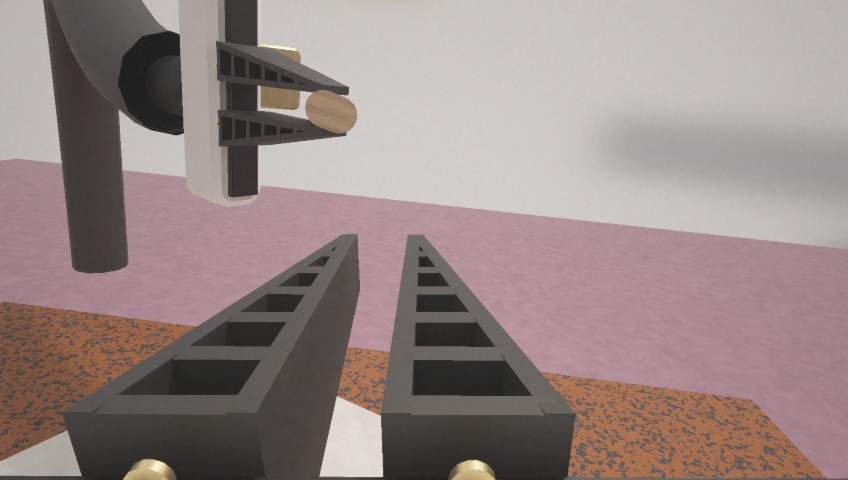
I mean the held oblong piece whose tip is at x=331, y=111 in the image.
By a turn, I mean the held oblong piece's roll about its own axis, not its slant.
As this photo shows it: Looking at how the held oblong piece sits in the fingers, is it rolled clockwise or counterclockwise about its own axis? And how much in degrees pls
clockwise, 16.2°
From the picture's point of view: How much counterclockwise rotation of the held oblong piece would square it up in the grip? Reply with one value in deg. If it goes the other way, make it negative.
+16.2
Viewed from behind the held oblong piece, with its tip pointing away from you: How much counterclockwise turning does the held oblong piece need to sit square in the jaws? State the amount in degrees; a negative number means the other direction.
-16.2
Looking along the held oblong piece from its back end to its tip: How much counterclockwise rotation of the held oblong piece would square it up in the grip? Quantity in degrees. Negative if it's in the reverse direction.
-16.2
